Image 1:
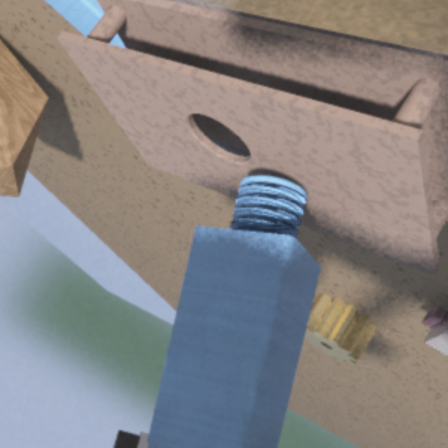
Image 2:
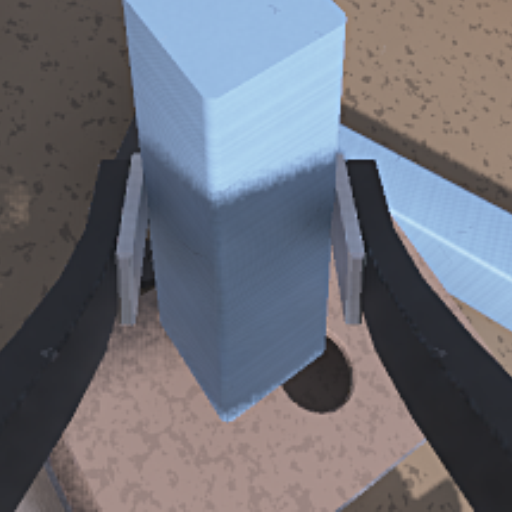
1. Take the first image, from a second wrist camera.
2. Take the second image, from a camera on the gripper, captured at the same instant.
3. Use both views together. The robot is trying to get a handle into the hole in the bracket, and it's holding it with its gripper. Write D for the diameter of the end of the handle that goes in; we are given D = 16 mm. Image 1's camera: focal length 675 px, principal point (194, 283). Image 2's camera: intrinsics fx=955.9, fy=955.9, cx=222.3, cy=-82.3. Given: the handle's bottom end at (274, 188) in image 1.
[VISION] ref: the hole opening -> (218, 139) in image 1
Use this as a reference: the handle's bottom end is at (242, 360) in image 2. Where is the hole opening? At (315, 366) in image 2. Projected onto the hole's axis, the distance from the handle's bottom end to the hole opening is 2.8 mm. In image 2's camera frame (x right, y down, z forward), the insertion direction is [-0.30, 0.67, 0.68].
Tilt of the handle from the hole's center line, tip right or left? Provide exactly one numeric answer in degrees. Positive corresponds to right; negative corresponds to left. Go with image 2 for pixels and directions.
+19
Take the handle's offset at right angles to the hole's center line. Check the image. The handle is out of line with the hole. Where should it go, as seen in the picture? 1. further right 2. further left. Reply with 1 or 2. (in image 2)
1
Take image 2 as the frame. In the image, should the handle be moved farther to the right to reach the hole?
Yes
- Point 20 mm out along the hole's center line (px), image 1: (170, 209)
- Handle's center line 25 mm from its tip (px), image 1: (249, 293)
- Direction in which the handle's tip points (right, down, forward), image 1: [0.24, -0.95, 0.18]
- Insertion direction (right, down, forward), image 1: [0.54, -0.82, 0.19]
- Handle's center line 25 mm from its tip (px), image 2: (240, 310)
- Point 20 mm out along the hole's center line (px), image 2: (353, 329)
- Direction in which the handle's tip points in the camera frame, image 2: [0.03, 0.70, 0.72]
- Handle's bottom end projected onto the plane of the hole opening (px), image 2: (237, 366)
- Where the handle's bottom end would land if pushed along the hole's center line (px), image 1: (280, 178)
